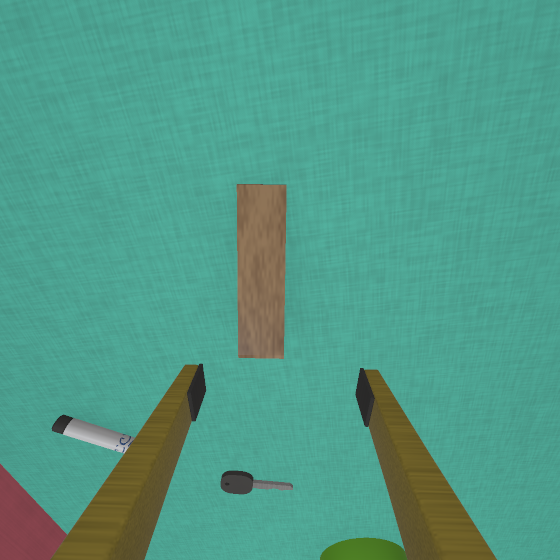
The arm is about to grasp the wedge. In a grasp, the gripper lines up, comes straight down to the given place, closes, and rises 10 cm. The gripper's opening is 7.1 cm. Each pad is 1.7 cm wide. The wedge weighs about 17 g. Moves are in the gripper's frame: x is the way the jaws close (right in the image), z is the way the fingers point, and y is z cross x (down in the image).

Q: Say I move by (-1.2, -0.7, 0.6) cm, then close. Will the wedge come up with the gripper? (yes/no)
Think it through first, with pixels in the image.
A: Open fingertips: (181, 356) and (330, 360)
Their height above the table: 3.3 cm
Way in: clear.
Between the pads: nothing. They close 0.6 cm short of it.
Answer: no
